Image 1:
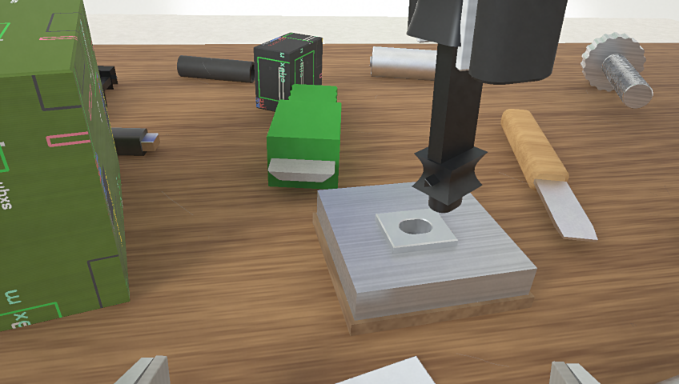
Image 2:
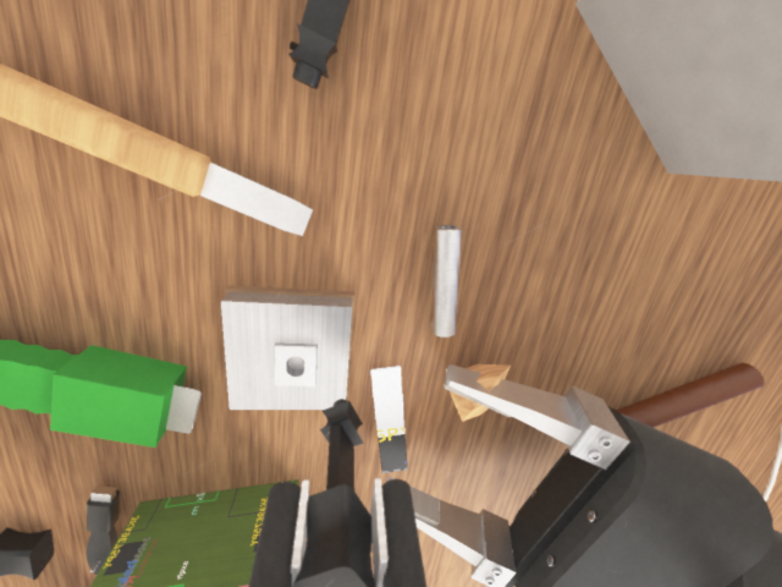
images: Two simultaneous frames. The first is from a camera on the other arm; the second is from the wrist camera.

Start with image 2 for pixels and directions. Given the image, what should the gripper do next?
Swing the grasped insert's tail end 4 degrees closer to the camera, pivoting on its tip. Turn it 27 degrees clockwise, as seen from its tail end. Move the grasped insert 22.5 mm left and 1.9 mm closer to the camera. Then push it straight in.

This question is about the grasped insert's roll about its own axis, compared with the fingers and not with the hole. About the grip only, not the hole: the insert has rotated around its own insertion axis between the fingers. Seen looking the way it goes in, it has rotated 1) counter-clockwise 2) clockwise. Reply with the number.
1

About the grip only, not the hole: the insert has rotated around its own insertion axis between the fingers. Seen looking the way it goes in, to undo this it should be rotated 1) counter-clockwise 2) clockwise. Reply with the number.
2
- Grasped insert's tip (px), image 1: x=444, y=204
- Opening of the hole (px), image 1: x=415, y=225
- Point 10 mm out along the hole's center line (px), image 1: x=419, y=200
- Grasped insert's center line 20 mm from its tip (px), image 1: x=452, y=135
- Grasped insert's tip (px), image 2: x=342, y=407
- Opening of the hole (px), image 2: x=295, y=367
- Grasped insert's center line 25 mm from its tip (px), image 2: x=341, y=458
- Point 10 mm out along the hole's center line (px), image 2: x=292, y=380
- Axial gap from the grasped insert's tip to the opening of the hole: 23.2 mm
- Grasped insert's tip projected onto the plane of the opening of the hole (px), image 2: x=343, y=374
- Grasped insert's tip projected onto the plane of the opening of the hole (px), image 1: x=432, y=271

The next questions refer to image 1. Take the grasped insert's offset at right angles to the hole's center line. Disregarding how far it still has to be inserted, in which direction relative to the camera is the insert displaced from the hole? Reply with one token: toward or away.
toward

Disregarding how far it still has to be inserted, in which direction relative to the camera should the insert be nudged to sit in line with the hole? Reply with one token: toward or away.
away
